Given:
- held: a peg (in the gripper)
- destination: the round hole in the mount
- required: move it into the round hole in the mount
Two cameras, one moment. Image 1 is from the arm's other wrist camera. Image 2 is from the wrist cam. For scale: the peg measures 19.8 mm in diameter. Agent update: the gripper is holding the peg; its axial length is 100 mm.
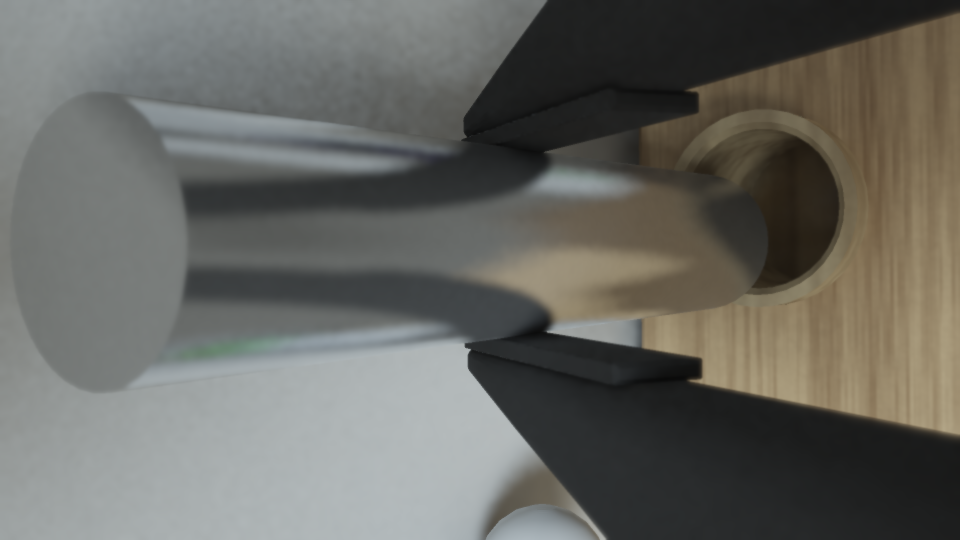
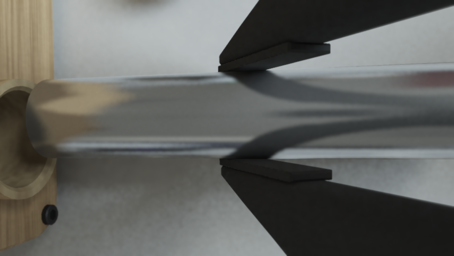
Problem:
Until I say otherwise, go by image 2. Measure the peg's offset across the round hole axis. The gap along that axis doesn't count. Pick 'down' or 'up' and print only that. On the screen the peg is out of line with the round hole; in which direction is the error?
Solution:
up

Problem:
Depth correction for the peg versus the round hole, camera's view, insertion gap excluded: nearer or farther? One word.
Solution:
nearer
